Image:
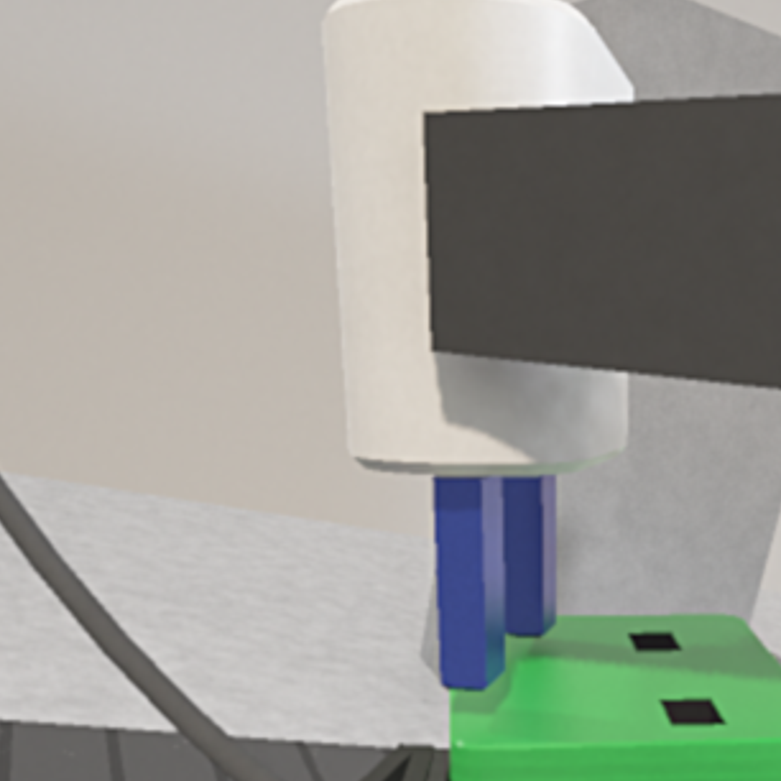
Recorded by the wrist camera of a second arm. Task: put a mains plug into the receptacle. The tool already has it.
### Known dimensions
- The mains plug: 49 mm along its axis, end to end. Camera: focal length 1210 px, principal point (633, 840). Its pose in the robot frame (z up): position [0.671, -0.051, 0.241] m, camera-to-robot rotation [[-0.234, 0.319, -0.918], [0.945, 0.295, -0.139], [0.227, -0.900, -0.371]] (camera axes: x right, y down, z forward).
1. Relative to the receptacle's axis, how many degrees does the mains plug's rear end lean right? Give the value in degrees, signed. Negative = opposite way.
0
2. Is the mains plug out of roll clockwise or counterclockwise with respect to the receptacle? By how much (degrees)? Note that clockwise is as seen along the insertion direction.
clockwise, 16 degrees
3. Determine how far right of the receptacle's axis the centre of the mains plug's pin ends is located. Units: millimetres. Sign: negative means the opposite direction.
-15.9
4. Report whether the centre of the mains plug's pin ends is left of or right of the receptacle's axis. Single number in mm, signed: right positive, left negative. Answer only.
-15.9
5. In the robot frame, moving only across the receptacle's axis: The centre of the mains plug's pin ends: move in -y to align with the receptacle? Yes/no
no
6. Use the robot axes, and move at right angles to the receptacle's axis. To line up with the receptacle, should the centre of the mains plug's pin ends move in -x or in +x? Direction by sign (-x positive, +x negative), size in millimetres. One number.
6.2
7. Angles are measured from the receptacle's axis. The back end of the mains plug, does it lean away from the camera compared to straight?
Yes
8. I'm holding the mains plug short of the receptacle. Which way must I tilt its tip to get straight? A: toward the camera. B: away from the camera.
B
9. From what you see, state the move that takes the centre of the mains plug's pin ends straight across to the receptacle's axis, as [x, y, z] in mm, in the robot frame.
[-6.2, 14.3, 3.3]
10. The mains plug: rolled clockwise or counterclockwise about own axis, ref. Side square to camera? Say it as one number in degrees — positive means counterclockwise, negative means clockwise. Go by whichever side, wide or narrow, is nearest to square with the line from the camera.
-14
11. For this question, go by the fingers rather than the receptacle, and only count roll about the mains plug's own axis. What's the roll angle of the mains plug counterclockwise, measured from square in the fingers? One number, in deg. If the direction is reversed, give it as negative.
-16
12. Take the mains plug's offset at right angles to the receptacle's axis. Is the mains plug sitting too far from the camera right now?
No
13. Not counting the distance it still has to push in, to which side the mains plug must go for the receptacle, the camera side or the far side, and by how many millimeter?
To the far side, 2.1 mm.
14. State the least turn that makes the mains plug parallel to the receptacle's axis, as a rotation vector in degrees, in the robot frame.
[-1, 4, 1]
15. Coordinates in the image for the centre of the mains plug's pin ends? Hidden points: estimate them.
(505, 655)
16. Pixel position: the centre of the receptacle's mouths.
(671, 673)
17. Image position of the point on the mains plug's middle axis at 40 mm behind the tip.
(495, 173)
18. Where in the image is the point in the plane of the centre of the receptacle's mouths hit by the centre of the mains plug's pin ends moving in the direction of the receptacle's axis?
(505, 677)
